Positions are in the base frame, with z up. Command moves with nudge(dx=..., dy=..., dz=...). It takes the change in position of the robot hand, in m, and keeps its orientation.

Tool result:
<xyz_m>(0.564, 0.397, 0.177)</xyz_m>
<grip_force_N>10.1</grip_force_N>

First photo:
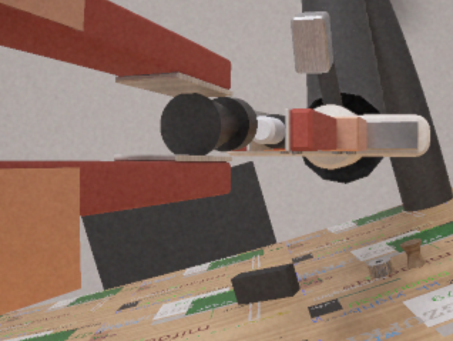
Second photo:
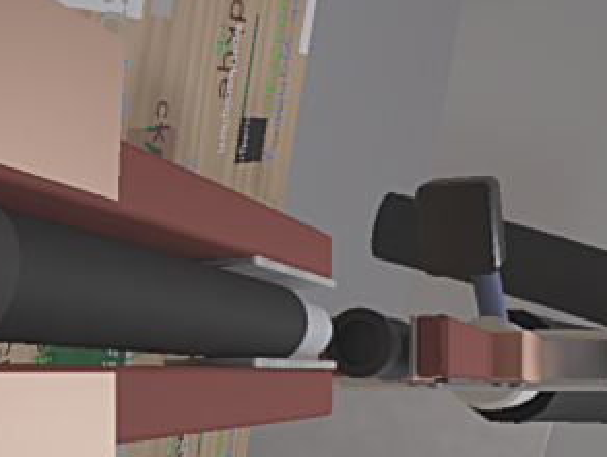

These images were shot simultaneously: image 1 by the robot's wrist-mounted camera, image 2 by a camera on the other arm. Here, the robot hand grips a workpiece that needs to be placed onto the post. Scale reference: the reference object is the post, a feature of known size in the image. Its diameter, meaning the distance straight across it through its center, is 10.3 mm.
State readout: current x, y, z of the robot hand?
(0.564, 0.397, 0.177)

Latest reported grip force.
10.1 N
